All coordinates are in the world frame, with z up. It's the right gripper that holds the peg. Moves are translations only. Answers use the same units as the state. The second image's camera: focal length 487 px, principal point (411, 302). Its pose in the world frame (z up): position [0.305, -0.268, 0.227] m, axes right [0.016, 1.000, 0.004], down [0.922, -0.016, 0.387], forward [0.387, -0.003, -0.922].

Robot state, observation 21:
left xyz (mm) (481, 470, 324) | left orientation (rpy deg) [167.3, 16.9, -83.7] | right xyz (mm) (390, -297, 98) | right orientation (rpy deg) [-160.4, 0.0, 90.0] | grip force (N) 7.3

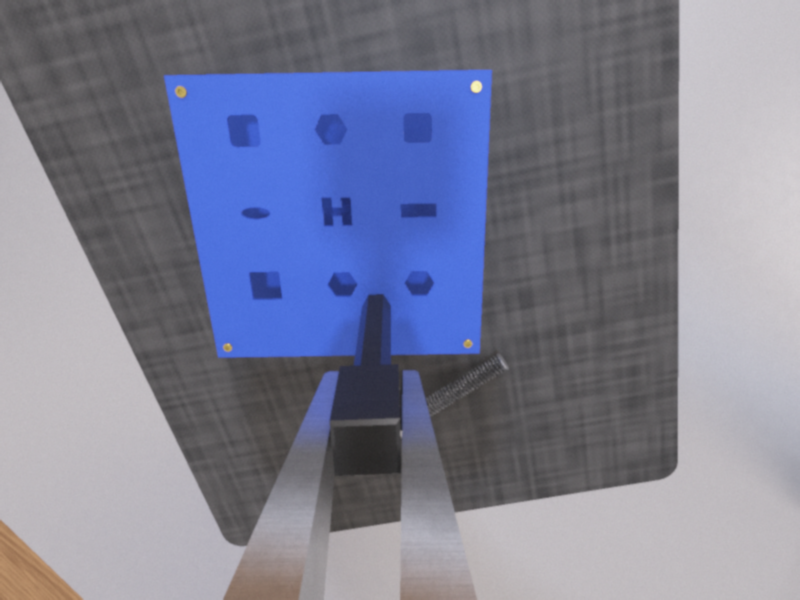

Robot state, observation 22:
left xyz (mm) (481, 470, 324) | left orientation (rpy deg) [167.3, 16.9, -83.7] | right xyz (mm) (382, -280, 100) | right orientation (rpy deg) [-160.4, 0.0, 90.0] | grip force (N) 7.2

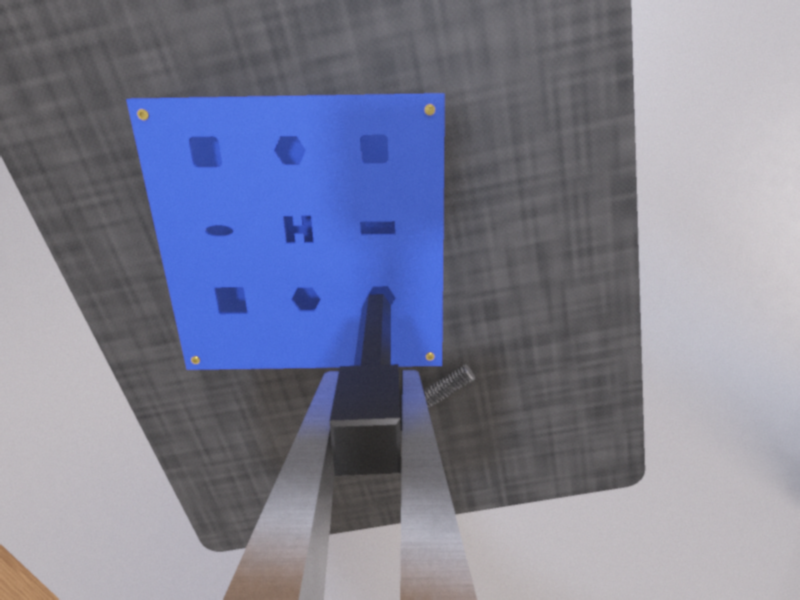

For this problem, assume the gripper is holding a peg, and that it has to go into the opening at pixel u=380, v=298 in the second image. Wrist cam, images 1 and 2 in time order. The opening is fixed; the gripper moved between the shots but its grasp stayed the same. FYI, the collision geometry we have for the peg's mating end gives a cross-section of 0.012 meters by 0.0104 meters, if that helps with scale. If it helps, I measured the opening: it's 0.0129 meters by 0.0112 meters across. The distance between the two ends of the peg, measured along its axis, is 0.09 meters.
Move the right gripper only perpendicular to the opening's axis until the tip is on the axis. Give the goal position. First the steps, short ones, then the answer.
Now at (382, -280, 100)
Move by (0, 1, 0)
x: 382 + 0 = 382
y: -280 + 1 = -279
z: 100 + 0 = 100
Answer: (382, -279, 100)

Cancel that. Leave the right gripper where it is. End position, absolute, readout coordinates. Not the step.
(382, -280, 100)

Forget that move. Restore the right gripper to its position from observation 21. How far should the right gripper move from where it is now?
(8, -17, -2)
